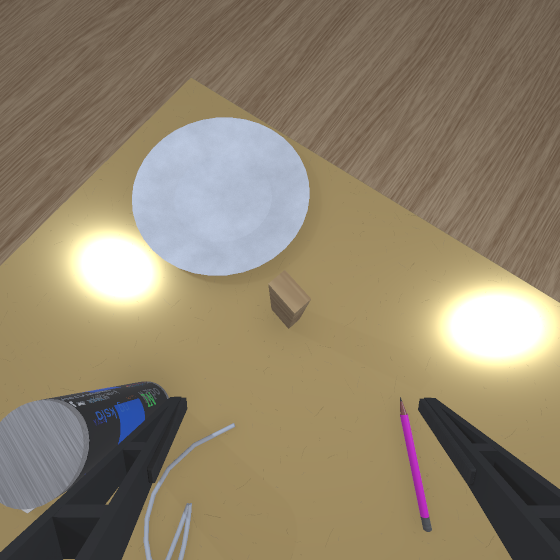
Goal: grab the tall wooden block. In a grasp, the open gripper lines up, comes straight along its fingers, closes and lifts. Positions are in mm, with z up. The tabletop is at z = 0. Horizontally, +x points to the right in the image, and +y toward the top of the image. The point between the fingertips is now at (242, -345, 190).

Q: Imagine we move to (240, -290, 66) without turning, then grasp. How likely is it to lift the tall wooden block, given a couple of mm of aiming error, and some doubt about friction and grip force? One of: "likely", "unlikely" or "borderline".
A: likely

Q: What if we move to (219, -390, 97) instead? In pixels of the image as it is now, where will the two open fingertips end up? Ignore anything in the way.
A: (188, 454) and (326, 455)

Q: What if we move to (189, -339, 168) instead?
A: (88, 380) and (281, 381)
